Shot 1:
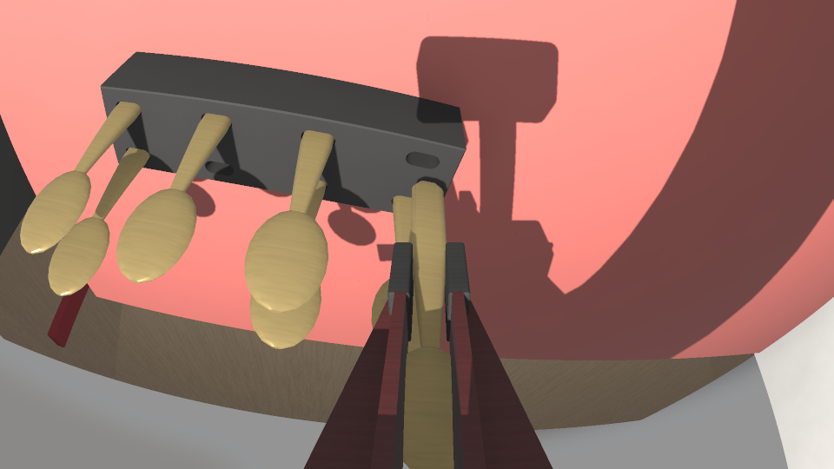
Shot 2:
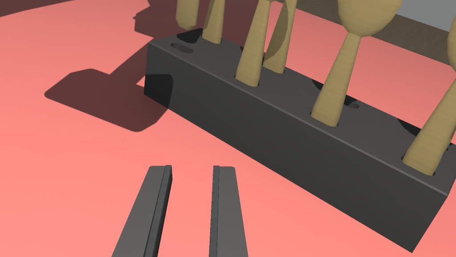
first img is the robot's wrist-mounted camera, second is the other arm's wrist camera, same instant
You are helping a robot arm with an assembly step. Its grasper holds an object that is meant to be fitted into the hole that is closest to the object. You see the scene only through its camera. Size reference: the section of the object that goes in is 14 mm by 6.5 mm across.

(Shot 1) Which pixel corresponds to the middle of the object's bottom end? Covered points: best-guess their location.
(427, 184)

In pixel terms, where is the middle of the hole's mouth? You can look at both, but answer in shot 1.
(422, 160)

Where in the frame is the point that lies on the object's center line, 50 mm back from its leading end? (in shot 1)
(429, 274)

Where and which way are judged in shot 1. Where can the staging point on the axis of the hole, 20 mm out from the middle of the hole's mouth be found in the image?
(423, 190)

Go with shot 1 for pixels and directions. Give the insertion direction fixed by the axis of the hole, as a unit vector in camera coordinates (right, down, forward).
[-0.02, -0.75, 0.66]

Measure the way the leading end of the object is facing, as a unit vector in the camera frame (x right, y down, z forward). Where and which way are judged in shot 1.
[-0.01, -0.72, 0.69]

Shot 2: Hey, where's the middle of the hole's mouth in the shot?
(181, 48)

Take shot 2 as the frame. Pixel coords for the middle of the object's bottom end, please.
(185, 27)

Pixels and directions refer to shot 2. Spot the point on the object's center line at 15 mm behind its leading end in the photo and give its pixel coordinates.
(188, 3)

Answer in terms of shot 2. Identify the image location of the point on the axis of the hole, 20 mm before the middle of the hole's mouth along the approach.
(186, 15)

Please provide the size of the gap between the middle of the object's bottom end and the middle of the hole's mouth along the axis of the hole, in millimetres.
10.9 mm

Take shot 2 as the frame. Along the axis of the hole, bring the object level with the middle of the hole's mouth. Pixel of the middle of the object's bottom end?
(182, 44)

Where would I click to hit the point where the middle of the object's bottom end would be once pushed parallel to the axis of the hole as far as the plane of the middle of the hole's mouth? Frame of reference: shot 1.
(426, 169)

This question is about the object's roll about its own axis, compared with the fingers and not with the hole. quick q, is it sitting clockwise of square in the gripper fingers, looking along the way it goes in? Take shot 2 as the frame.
yes

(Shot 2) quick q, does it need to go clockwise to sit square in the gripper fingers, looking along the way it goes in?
no

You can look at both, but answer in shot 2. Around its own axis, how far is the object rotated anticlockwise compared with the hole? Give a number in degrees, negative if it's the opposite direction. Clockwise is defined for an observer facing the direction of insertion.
2

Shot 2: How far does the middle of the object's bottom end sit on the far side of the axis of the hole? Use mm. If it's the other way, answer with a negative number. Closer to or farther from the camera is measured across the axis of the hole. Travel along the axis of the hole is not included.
5.6

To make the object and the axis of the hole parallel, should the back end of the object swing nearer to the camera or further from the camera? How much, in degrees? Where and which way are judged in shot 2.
Further, 3 degrees
